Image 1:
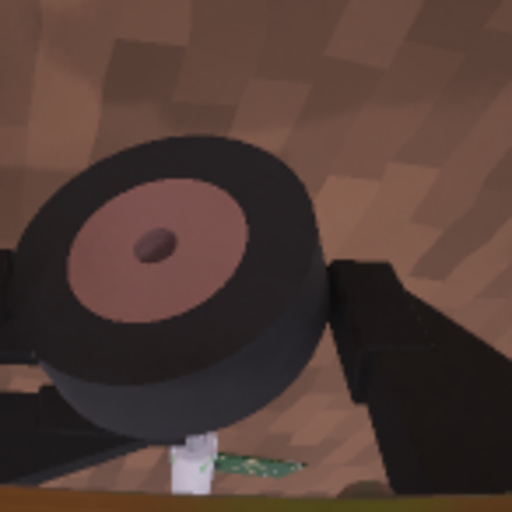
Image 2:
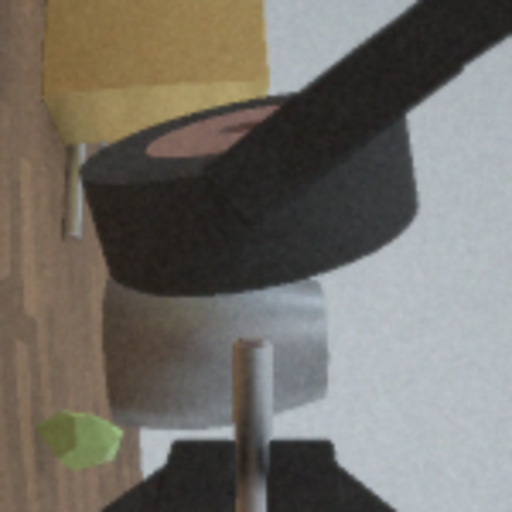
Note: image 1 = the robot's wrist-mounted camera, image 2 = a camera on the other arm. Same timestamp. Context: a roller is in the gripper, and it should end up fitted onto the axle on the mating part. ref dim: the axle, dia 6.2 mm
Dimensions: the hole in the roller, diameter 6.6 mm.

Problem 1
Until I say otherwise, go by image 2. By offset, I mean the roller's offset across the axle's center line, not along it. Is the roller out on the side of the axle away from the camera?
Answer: No

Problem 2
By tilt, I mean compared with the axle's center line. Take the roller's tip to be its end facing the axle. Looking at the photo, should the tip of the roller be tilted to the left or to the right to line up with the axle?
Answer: To the left.

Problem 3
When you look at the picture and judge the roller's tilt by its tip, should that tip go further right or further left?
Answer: The tip should go further left.

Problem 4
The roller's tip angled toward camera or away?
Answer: away

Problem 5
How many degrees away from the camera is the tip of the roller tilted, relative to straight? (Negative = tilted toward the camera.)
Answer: 16°
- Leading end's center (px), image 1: (184, 310)
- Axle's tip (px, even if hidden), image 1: (200, 342)
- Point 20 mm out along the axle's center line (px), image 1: (203, 292)
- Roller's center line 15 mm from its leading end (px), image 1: (156, 249)
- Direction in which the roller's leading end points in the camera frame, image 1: [0.25, 0.61, 0.75]
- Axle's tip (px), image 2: (252, 337)
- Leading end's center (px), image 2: (261, 230)
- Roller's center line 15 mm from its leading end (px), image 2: (240, 133)
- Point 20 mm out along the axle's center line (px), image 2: (251, 207)
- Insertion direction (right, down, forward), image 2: [0.00, 0.95, 0.31]
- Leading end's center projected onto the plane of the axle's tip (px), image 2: (262, 340)
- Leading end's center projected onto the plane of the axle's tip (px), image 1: (183, 350)

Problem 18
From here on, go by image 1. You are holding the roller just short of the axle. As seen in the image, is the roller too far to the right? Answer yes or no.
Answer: No

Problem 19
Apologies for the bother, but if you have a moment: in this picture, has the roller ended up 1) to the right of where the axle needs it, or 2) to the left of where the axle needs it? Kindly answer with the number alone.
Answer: 2

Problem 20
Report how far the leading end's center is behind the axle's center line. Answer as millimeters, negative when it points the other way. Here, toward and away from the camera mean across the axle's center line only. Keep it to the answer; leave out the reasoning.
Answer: -1.6
